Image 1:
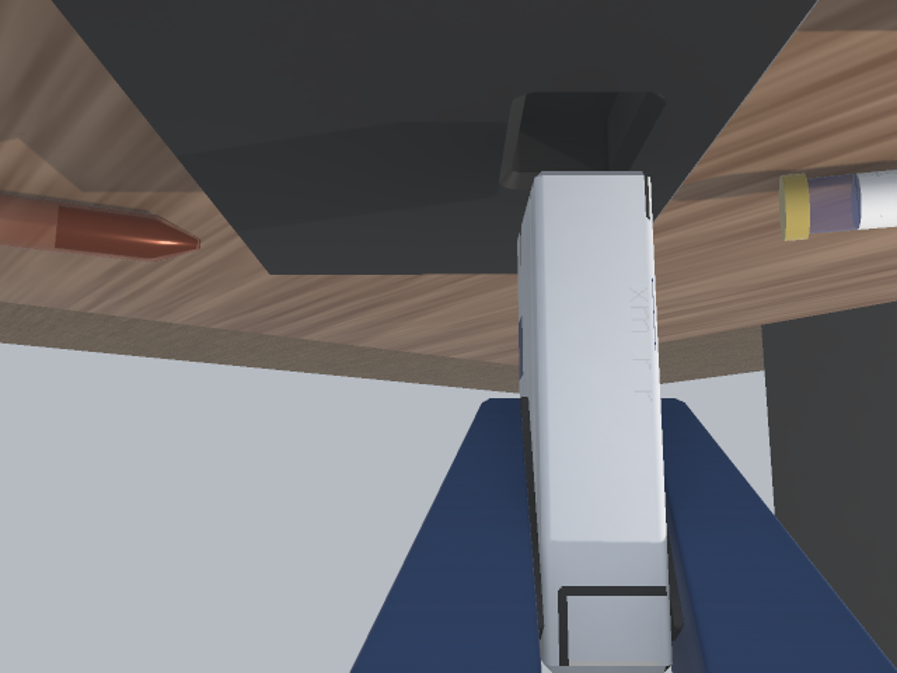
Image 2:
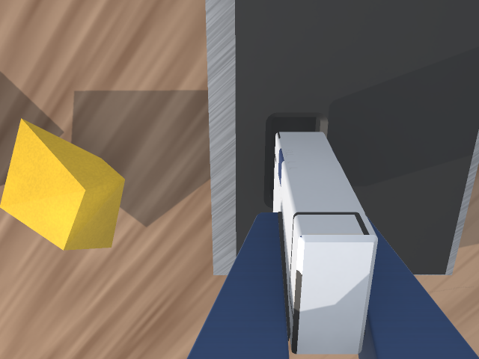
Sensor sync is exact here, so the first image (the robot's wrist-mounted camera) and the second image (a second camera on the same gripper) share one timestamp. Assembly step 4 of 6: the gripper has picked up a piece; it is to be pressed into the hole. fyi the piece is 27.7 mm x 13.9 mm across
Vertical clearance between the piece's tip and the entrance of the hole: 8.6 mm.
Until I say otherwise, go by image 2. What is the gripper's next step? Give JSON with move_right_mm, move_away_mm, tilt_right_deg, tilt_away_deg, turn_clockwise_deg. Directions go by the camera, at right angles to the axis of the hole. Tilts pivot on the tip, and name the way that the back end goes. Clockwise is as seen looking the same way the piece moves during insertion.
{"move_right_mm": 0.2, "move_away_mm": -0.3, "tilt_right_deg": 0, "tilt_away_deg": 0, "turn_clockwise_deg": 0}
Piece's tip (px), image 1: (576, 206)
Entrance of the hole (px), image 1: (573, 147)
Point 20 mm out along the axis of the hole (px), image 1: (577, 289)
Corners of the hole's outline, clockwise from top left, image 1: (528, 99), (651, 99), (608, 184), (511, 184)
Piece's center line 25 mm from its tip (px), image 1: (581, 391)
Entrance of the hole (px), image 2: (294, 162)
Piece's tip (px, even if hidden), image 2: (297, 175)
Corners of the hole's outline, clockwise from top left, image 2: (272, 118), (321, 119), (315, 203), (269, 203)
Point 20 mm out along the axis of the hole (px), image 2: (302, 191)
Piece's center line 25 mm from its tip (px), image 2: (308, 216)
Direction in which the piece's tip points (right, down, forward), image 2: [0.00, -0.42, 0.91]
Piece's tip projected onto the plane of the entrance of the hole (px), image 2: (294, 163)
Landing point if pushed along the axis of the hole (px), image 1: (574, 146)
